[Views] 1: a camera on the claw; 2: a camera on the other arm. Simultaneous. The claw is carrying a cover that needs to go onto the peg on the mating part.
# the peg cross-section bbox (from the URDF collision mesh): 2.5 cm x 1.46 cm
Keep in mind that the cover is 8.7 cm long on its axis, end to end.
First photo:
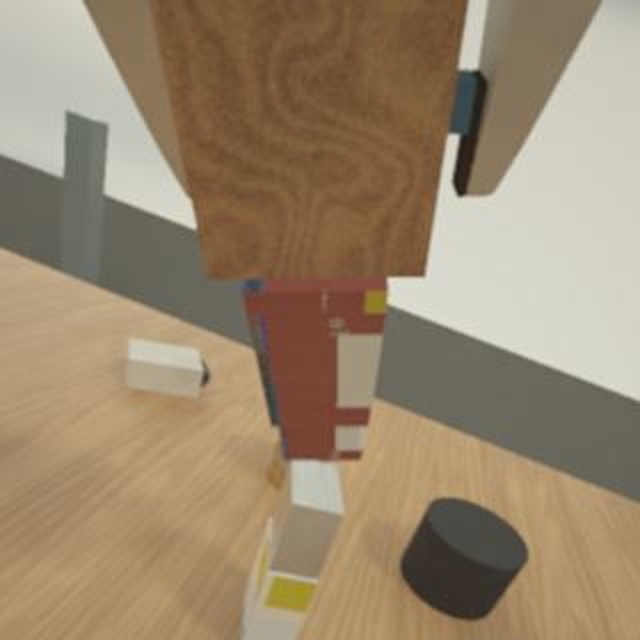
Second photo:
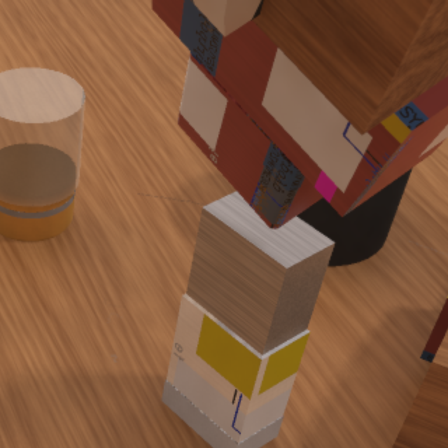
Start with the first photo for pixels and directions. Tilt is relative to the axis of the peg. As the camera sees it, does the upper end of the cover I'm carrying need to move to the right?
Yes

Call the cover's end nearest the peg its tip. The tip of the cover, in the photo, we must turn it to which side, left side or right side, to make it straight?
left

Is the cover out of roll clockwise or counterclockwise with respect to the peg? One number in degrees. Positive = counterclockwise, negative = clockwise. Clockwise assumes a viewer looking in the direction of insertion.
-1

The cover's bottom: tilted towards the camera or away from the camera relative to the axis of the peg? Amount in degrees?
23° away

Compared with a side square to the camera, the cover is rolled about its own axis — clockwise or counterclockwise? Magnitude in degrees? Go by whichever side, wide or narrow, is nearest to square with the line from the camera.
1° clockwise

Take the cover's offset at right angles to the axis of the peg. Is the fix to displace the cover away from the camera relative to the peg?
No

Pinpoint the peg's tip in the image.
x=316, y=483

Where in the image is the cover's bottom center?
x=322, y=418

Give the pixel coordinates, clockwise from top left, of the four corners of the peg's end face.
x=292, y=455, x=336, y=466, x=344, y=514, x=292, y=503

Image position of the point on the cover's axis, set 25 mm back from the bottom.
x=321, y=341

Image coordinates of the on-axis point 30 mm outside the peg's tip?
x=350, y=390

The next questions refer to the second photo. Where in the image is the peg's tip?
x=267, y=224

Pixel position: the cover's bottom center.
x=262, y=148

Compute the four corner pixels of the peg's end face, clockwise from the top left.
x=202, y=207, x=250, y=184, x=335, y=242, x=286, y=268

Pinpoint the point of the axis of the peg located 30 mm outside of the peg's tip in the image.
x=299, y=99

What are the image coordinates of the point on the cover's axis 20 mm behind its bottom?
x=283, y=90

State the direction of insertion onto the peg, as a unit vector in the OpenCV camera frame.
[-0.02, 0.69, 0.73]

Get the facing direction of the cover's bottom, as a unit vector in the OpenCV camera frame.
[0.05, 0.29, 0.96]

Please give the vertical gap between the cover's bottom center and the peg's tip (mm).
19

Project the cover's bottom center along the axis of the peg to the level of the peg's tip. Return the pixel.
x=245, y=224

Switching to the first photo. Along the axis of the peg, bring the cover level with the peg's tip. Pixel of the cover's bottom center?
x=303, y=474
